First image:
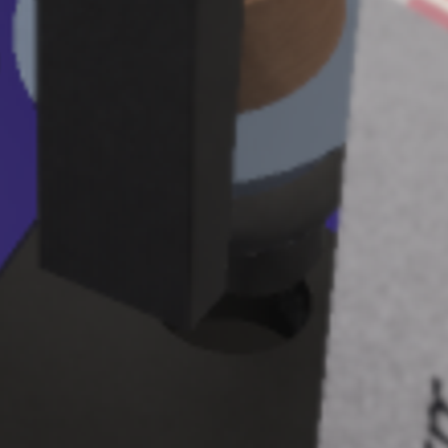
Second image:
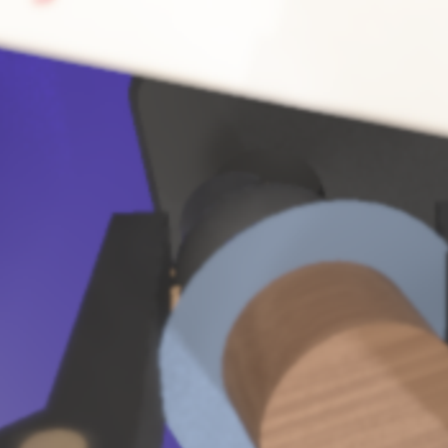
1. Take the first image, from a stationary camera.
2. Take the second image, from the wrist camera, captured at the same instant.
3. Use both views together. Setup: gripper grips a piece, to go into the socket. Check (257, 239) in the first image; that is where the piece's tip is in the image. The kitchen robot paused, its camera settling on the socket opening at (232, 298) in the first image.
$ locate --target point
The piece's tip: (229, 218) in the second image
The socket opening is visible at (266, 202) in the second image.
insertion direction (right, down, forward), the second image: [-0.04, -0.46, 0.89]
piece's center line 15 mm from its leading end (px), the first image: (238, 131)
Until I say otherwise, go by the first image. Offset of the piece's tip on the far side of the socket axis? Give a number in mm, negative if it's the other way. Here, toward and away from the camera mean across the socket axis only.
+3.6
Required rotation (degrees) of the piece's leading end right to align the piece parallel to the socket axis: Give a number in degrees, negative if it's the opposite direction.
-8
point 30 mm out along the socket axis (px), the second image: (265, 343)
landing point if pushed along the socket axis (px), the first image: (254, 270)
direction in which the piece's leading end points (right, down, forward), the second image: [-0.33, -0.42, 0.84]
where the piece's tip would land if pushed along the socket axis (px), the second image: (230, 204)
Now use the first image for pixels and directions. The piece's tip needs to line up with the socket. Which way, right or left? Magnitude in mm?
left, 1.7 mm
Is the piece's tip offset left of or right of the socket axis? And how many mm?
right, 1.7 mm
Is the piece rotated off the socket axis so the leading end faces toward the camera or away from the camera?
away
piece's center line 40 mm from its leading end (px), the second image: (358, 410)
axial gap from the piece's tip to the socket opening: 3.3 mm
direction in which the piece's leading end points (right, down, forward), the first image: [0.13, 0.62, 0.77]
